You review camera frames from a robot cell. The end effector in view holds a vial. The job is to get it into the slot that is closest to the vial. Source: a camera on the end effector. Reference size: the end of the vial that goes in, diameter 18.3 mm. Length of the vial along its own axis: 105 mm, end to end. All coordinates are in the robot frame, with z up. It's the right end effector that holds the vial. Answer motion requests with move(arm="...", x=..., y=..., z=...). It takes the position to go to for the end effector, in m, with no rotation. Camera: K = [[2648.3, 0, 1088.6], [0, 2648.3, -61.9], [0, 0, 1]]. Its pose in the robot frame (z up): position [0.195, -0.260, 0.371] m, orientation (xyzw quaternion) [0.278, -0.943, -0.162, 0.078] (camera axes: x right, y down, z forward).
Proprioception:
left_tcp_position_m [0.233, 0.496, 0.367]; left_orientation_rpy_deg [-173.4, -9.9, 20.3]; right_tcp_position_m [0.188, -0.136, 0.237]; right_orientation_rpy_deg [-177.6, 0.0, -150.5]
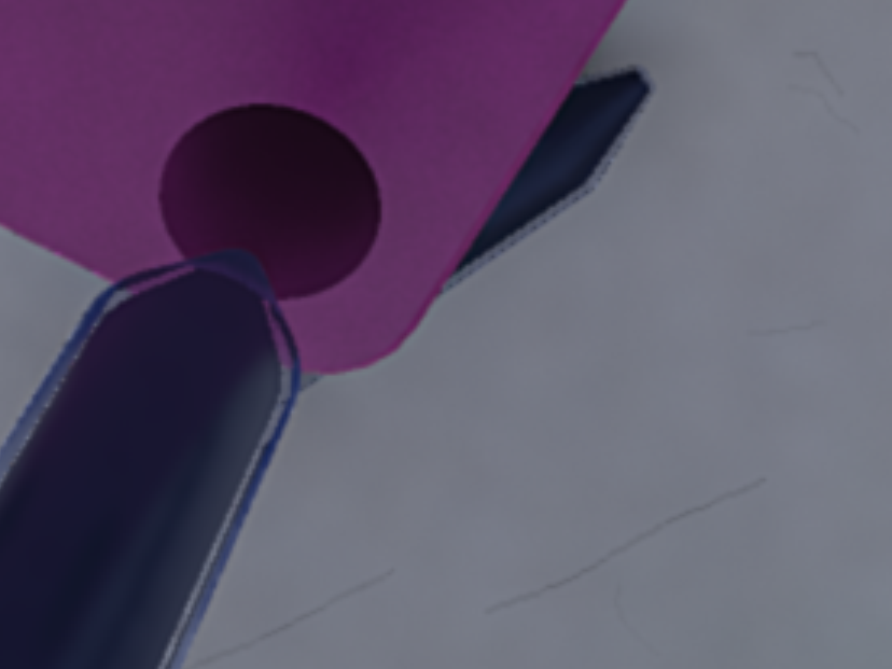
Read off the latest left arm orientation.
[-173.4, -9.9, 20.3]
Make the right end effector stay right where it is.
move(arm="right", x=0.188, y=-0.136, z=0.237)
